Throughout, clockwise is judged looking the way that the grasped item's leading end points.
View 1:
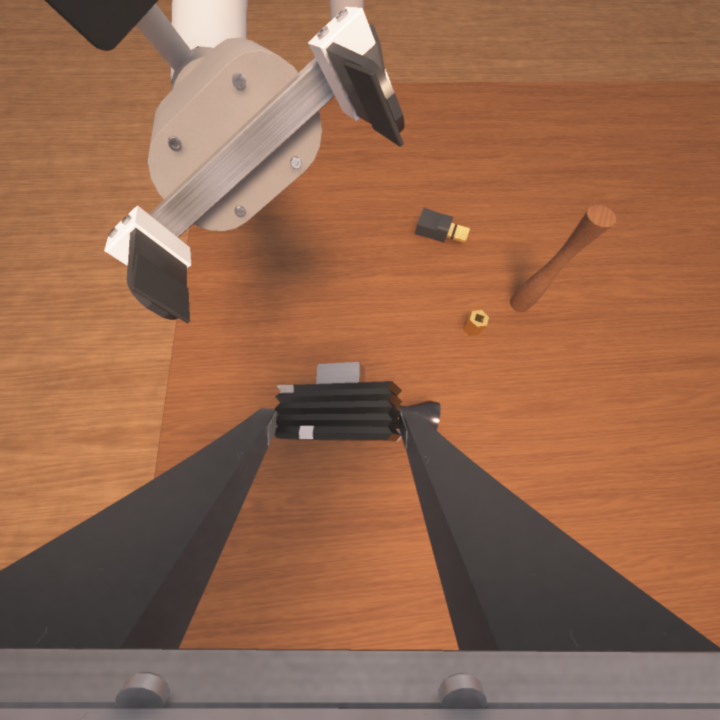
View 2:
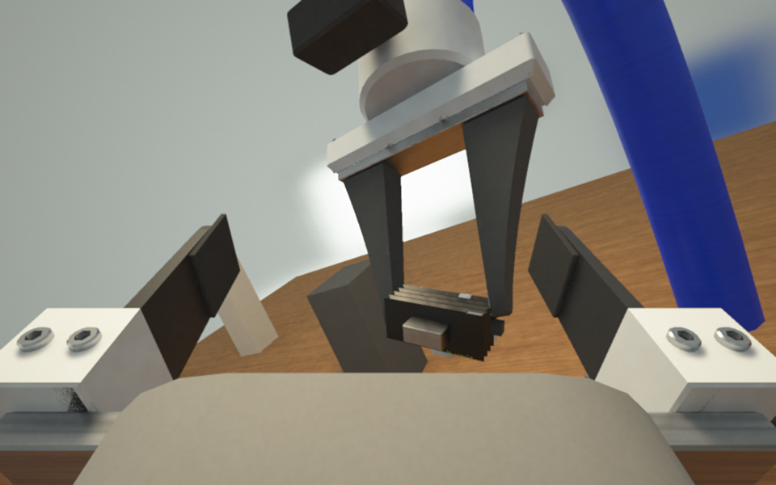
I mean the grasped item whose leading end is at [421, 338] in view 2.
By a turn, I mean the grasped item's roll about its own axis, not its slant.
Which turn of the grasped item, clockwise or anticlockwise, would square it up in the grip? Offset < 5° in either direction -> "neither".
clockwise

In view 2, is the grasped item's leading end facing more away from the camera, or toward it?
toward
